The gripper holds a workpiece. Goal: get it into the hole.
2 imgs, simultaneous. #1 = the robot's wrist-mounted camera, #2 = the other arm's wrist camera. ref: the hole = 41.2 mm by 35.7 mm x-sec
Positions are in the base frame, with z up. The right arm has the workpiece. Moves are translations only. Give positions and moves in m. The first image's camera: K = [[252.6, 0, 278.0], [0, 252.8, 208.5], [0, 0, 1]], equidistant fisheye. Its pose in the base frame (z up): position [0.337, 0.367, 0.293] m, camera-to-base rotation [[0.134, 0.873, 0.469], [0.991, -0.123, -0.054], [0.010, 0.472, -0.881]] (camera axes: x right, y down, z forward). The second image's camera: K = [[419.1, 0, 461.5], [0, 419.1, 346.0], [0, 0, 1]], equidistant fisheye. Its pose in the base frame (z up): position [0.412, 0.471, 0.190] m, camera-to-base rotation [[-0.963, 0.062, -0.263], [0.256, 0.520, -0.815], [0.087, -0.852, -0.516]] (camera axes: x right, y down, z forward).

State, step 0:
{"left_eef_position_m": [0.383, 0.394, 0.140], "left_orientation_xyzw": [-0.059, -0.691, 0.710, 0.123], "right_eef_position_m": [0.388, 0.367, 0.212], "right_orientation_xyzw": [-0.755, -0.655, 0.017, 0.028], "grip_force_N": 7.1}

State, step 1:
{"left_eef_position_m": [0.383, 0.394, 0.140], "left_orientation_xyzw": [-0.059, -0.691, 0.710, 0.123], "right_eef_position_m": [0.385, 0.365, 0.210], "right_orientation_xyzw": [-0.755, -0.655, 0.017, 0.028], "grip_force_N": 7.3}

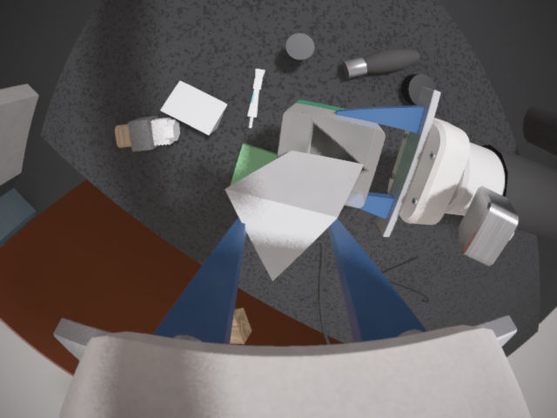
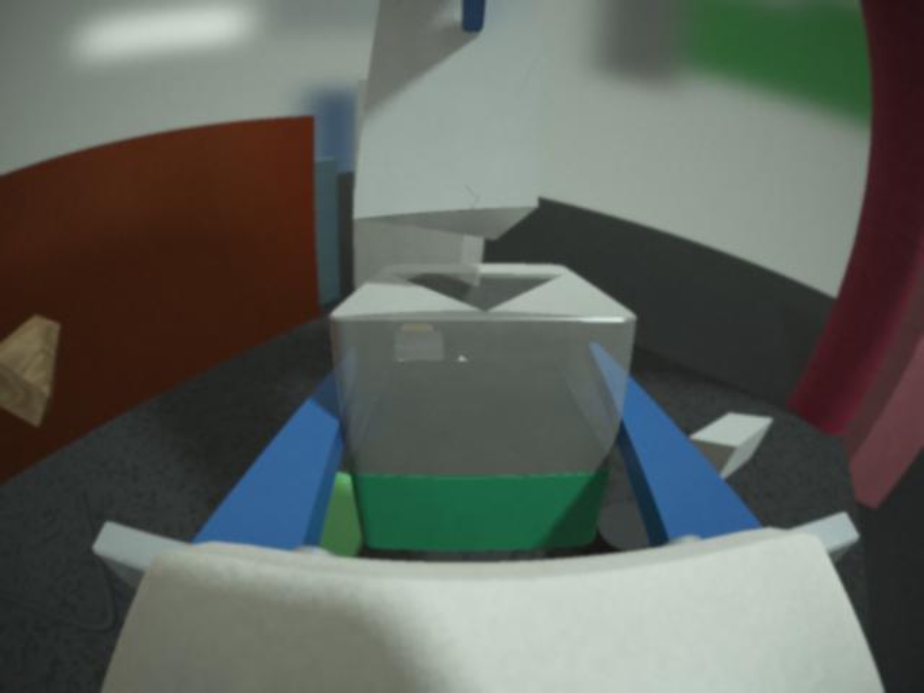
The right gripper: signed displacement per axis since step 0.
[-0.003, -0.002, -0.002]
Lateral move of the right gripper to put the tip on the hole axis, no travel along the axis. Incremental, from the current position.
[-0.004, 0.001, 0.000]
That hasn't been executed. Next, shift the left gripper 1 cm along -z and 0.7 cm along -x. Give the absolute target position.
[0.376, 0.394, 0.130]
